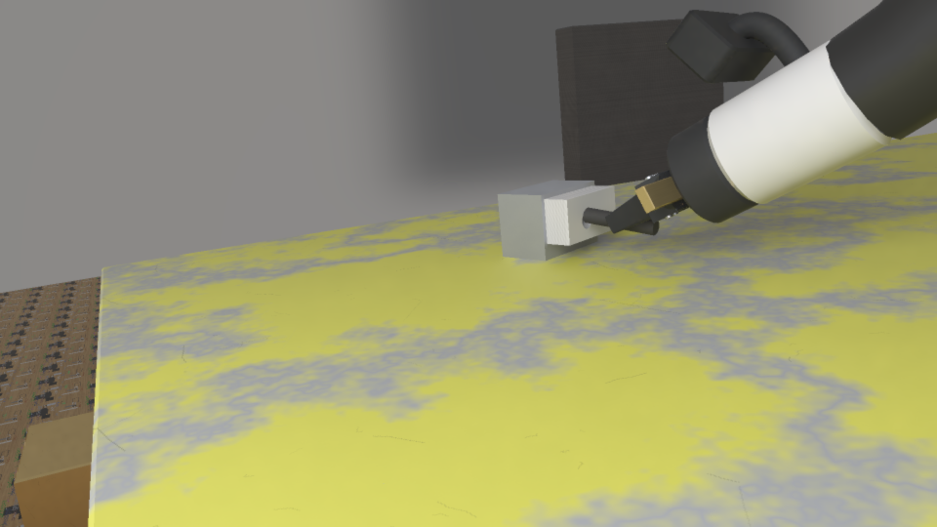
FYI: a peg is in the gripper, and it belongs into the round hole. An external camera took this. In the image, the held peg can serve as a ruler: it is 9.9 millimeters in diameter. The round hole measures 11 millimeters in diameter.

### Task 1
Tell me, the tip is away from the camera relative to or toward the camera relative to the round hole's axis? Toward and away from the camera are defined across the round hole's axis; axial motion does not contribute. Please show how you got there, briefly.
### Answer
Tip at (586, 214), round hole at (587, 220)
Gap along the axis ≈ 2.2 mm
Pushed straight in, it lands at (583, 214)
Its miss has a component of 3.8 px toward the camera
Scale that way ≈ 0.87 px/mm
Offset = 3.8 / 0.87 = 4.4 mm
Answer: Toward
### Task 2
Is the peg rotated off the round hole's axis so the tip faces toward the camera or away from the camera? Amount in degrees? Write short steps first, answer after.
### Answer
If it were straight, the peg would be seen about 57° from end-on
It's seen about 61° from end-on
Its back end leans 61 - 57 = 4° away from the camera, so its tip points toward the camera
Answer: 4° toward
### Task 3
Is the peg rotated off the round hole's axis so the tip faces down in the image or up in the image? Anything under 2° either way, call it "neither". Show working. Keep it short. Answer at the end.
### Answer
Tip at (586, 214)
30 mm back along its center line: (628, 222)
If it were straight, that would be at (627, 216)
The difference has a component of 5.7 px down in the image
At about 1.63 px/mm, that's 5.7 / 1.63 = 3.5 mm
Its back end leans asin(3.5 / 30) = 7° that way, so its tip points up in the image
Answer: Up
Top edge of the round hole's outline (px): (587, 211)
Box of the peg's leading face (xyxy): [582, 208, 589, 221]
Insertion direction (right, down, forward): [-0.74, -0.08, 0.67]
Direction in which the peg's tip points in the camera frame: [-0.78, -0.20, 0.60]
